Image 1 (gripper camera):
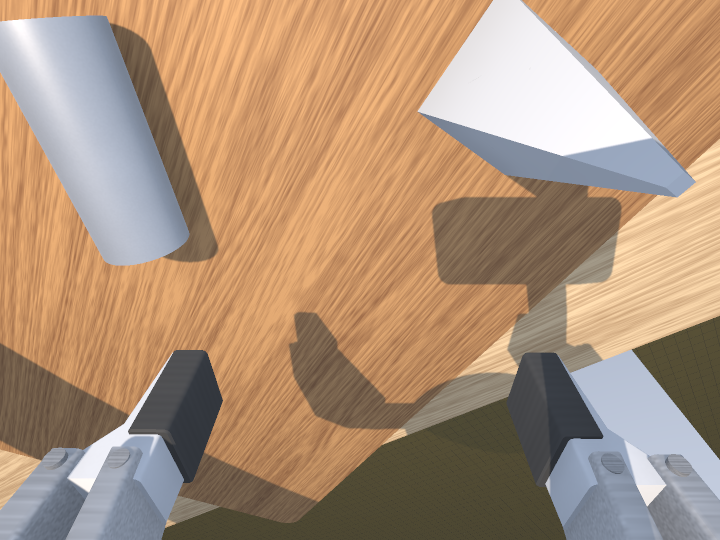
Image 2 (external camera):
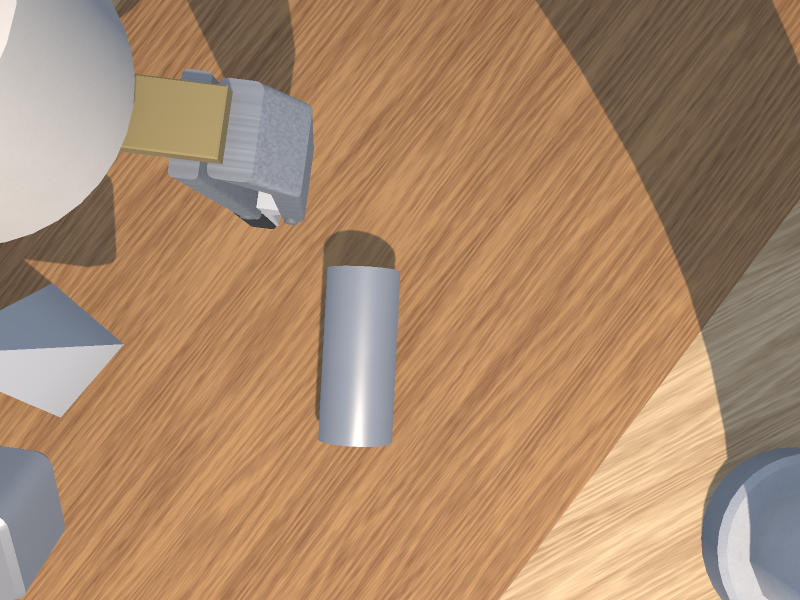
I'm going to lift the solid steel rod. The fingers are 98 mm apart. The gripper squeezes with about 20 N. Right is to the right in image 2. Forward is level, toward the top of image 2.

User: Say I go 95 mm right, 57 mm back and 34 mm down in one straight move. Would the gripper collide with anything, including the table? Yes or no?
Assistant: No
